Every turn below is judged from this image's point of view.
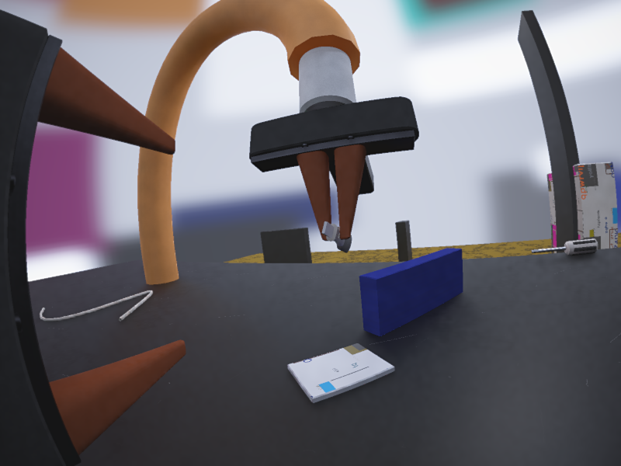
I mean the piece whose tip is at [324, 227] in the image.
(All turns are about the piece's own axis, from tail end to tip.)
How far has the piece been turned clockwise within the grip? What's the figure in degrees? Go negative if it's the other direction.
17
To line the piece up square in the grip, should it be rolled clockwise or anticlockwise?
Anticlockwise
